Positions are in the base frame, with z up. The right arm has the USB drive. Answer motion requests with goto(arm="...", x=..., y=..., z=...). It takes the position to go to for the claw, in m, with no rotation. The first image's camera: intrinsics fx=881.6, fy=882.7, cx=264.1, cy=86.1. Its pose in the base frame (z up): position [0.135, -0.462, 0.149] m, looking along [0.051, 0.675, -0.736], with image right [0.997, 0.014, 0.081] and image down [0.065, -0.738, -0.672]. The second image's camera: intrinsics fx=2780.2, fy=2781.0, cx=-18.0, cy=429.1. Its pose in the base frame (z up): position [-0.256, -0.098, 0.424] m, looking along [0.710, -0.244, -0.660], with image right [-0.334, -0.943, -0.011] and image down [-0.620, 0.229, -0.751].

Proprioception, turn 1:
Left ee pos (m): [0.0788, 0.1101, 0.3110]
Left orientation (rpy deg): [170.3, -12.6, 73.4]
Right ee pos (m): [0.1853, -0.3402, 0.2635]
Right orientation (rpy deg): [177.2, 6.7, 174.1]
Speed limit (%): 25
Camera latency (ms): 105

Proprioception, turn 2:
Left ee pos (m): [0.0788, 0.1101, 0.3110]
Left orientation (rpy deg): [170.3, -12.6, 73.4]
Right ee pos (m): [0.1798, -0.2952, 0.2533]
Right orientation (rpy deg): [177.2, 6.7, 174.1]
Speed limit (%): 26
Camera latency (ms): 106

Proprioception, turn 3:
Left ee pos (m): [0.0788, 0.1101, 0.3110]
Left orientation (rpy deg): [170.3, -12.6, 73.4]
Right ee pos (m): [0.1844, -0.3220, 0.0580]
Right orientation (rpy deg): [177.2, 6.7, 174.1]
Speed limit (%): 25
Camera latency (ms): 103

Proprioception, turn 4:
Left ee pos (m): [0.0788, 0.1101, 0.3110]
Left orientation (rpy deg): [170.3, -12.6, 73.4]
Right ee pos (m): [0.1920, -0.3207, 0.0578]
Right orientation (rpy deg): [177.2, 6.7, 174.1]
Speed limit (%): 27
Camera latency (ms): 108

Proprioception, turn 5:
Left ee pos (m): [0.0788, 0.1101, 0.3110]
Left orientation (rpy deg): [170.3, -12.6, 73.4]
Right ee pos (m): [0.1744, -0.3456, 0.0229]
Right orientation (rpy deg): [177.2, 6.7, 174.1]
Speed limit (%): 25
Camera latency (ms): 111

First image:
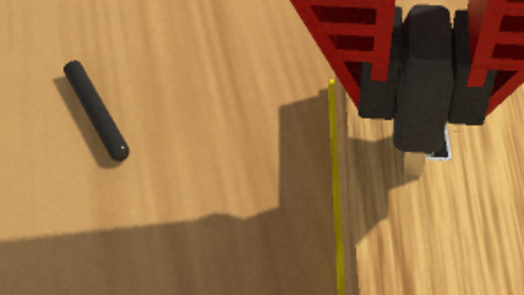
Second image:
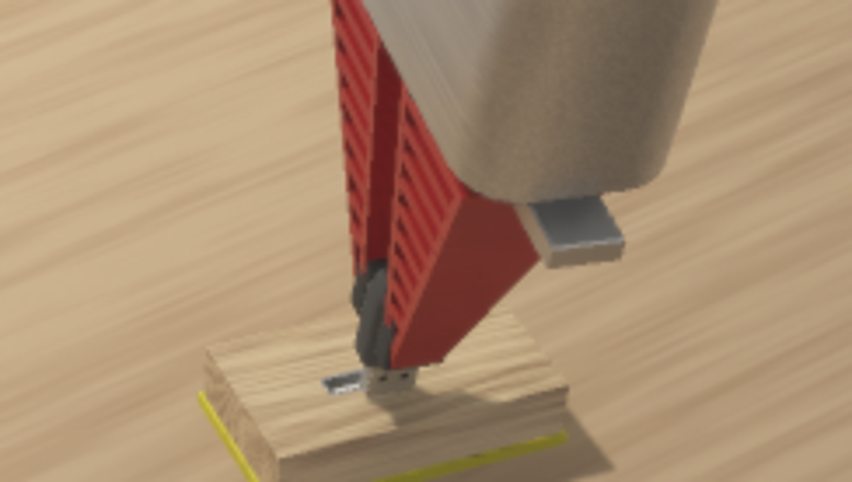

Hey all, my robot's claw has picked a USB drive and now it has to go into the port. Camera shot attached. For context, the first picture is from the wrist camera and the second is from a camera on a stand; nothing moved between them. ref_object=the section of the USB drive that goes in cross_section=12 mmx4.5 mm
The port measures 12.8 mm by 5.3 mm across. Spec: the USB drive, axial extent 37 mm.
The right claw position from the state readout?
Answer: [0.1744, -0.3456, 0.0229]
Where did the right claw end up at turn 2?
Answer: [0.1798, -0.2952, 0.2533]
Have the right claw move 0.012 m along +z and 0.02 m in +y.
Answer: goto(arm="right", x=0.1744, y=-0.3256, z=0.0349)
